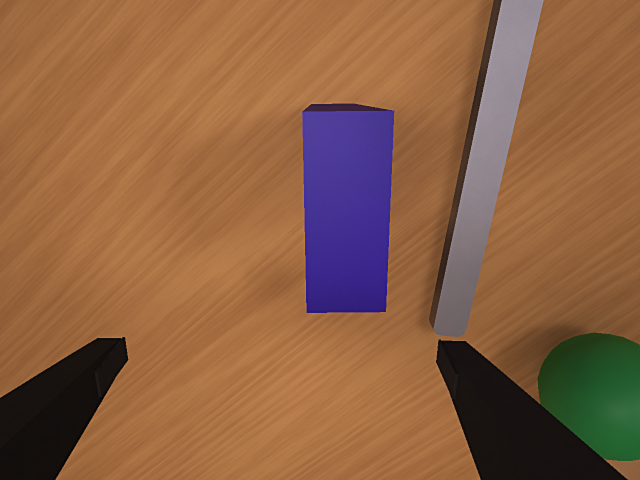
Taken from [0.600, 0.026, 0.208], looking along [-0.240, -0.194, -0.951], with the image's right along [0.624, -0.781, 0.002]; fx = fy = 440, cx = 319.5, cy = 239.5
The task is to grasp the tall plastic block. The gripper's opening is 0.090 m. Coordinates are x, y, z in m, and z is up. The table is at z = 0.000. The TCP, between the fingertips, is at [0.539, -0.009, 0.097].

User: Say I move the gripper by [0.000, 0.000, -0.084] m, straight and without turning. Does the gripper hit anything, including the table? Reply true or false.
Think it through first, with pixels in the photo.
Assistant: Path of the gripper's tip: [282, 349] to [296, 252]
Height above the table: 0.097 m to 0.013 m
After 0.061 m, the body of the gripper hits the tall plastic block at [306, 312].
Answer: true

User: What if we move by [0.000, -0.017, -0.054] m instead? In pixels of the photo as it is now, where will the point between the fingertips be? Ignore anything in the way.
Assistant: [325, 300]

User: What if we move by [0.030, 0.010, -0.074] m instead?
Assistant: [319, 194]

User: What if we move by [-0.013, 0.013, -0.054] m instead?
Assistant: [247, 281]

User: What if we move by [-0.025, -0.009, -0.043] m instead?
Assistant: [272, 345]

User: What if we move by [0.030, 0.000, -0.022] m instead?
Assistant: [343, 248]

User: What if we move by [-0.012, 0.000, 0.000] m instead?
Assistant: [258, 376]

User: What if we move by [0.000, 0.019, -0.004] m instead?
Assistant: [232, 306]
